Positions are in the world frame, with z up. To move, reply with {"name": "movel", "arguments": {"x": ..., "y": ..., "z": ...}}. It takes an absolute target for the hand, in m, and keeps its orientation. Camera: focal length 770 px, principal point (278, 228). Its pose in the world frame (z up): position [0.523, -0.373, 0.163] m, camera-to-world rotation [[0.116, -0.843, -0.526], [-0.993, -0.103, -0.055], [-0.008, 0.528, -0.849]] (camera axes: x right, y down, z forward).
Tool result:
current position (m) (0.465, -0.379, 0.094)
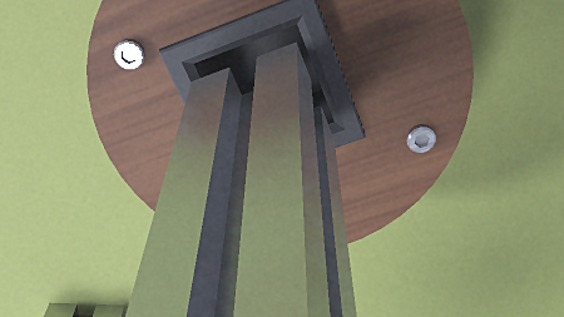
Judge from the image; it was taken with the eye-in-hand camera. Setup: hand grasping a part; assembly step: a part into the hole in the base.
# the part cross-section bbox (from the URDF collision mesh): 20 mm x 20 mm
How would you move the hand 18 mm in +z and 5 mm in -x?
{"name": "movel", "arguments": {"x": 0.460, "y": -0.379, "z": 0.112}}
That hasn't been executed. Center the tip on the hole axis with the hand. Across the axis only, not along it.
{"name": "movel", "arguments": {"x": 0.465, "y": -0.379, "z": 0.094}}
